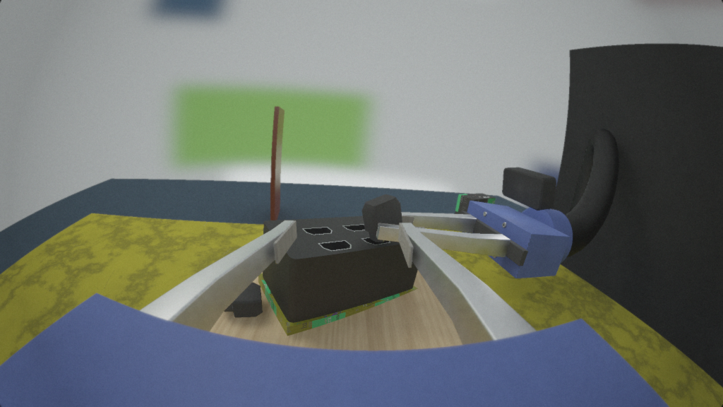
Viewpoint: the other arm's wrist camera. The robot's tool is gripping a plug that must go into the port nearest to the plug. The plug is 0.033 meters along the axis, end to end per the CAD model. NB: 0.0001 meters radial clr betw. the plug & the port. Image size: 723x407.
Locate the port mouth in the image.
[377, 240]

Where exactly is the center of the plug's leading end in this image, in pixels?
[385, 236]

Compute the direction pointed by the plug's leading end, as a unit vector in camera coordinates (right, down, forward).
[0.15, 0.92, 0.35]

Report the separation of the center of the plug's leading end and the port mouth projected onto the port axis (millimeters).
5 mm

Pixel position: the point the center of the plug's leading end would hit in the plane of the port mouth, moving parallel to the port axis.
[384, 241]

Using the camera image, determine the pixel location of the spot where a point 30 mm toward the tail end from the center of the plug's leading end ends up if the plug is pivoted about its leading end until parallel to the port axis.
[391, 202]

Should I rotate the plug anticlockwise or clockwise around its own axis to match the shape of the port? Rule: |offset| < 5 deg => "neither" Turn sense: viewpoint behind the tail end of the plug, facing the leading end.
neither

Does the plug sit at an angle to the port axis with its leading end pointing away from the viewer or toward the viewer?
Away

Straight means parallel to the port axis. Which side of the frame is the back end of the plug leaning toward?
Left

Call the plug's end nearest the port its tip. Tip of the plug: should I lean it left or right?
Left.

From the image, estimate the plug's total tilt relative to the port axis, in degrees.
19.0 deg

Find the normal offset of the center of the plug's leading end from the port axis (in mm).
6 mm
